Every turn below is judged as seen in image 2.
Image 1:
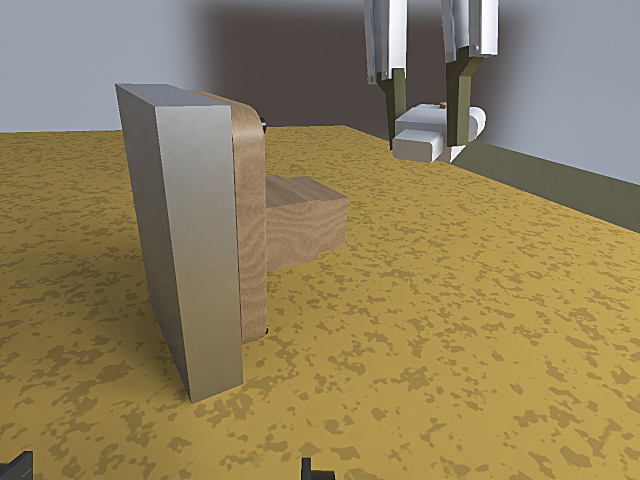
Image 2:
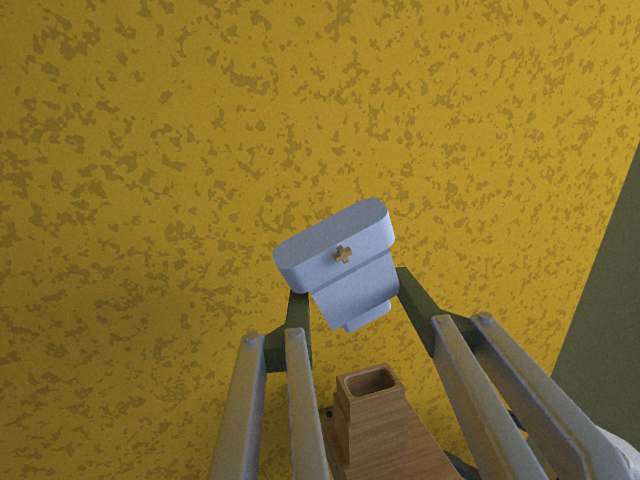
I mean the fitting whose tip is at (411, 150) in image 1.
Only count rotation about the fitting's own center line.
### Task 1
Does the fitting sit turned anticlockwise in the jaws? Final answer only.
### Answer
Yes
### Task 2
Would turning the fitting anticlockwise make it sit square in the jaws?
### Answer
No
